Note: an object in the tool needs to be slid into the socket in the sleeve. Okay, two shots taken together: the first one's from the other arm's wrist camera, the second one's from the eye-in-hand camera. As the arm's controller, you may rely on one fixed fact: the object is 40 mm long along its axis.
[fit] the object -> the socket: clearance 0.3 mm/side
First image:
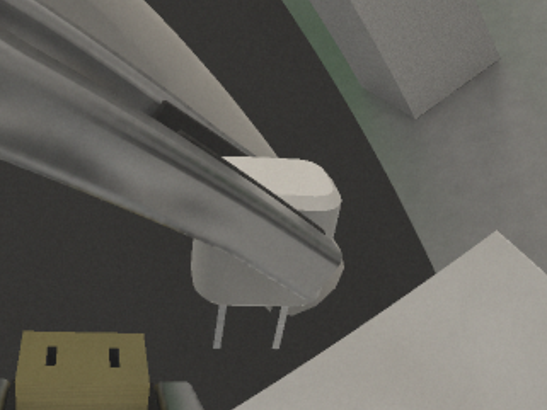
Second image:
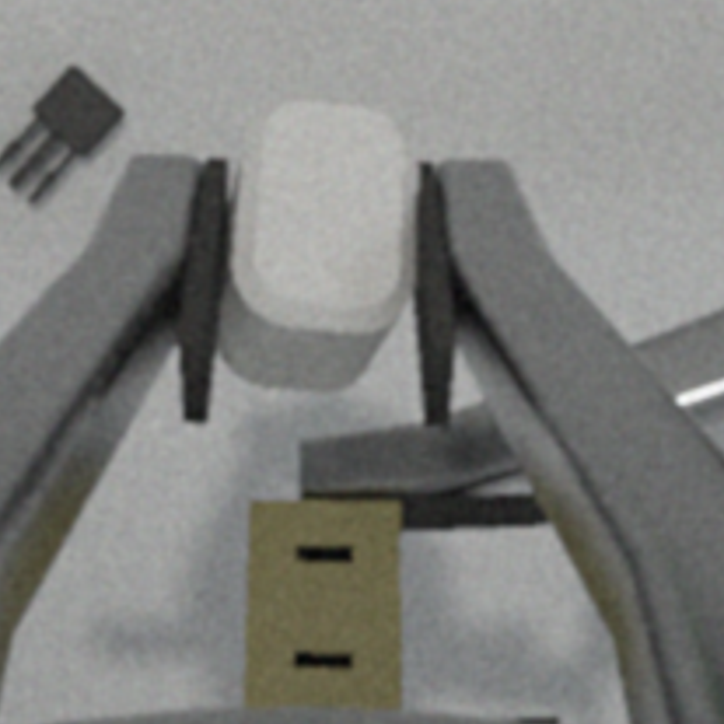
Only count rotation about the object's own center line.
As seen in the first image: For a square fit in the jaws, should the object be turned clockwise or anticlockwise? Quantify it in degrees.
3° anticlockwise
